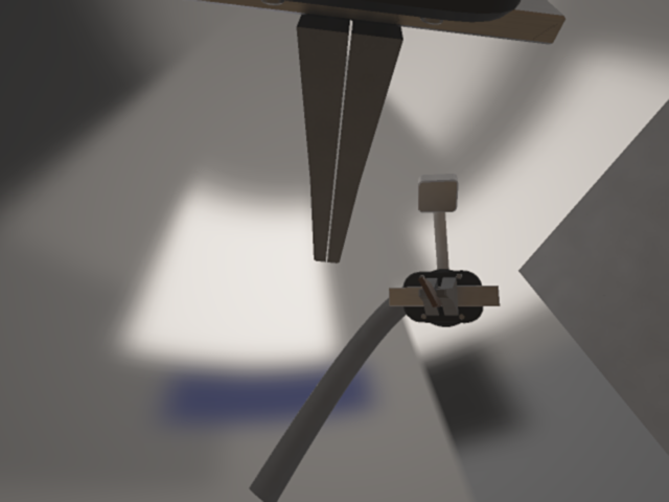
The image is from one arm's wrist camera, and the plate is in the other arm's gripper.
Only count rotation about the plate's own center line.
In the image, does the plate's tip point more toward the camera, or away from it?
Toward
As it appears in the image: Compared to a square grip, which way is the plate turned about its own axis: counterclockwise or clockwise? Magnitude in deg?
25.1° counterclockwise
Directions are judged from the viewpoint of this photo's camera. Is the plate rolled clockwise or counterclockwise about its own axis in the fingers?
Counterclockwise
